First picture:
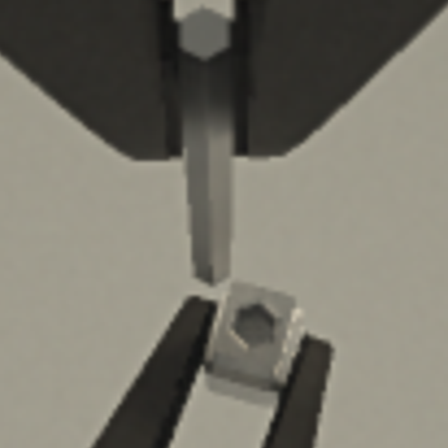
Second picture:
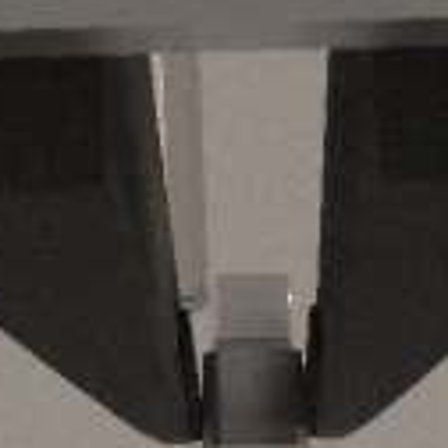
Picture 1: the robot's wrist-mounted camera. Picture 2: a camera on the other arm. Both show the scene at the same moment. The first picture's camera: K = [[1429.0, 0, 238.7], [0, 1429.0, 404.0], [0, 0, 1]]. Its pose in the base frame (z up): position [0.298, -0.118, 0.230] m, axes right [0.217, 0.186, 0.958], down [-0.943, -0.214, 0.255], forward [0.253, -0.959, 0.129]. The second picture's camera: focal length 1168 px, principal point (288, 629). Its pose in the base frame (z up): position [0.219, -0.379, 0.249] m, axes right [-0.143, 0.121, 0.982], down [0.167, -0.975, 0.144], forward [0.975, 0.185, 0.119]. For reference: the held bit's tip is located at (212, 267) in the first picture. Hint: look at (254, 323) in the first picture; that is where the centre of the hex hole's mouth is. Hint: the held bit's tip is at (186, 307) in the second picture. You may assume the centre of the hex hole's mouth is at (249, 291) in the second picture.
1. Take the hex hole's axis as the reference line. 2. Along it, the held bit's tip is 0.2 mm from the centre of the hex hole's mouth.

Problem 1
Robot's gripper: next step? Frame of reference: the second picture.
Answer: Turn the held bit 18° clockwise, as seen from its back end. Shift the held bit 8.3 mm to the right and 5.9 mm nearer to the camera. Then slide it straight in.
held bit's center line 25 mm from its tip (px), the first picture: (210, 205)
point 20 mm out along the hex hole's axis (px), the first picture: (257, 285)
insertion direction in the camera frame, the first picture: [-0.01, 0.19, 0.98]
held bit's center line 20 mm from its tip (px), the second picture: (181, 166)
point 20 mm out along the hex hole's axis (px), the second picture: (244, 143)
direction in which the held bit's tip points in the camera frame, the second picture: [0.05, 0.99, -0.12]
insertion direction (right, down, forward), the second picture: [0.03, 0.99, -0.10]
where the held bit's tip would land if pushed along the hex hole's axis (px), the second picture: (186, 309)
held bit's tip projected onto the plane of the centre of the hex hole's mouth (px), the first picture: (212, 267)
